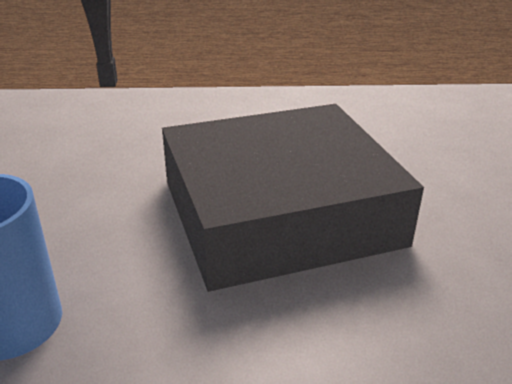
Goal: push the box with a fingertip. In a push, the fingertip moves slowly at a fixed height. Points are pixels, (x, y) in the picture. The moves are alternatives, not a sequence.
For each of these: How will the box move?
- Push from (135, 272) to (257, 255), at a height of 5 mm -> It slides, and turns counterclockwise by about 15° (seen from above).
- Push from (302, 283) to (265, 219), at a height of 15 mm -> It slides, and turns clockwise by about 15° (seen from above).
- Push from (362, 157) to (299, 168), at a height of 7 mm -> It slides, and turns counterclockwise by about 15° (seen from above).
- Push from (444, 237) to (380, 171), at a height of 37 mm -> It slides, and turns counterclockwise by about 25° (seen from above).
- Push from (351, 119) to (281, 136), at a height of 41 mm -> It slides, and turns counterclockwise by about 20° (seen from above).
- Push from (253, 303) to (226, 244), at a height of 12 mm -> It slides, and turns clockwise by about 15° (seen from above).
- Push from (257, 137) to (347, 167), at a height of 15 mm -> It slides, and turns clockwise by about 30° (seen from above).
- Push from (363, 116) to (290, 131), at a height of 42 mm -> It slides, and turns counterclockwise by about 15° (seen from above).
